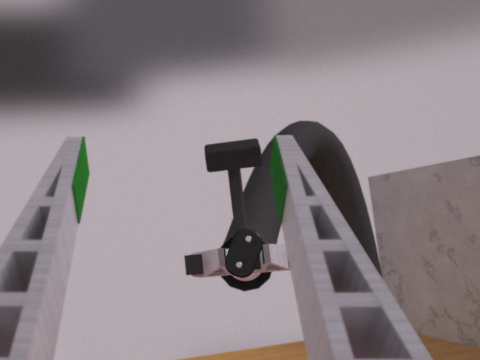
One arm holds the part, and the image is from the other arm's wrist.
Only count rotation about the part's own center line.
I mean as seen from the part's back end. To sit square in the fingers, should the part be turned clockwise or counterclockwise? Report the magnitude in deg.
Clockwise, 26°

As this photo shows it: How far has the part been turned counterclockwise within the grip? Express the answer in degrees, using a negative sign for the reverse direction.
-26

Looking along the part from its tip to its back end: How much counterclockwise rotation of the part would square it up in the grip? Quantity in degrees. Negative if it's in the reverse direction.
26

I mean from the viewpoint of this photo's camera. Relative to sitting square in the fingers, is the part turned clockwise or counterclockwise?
Clockwise
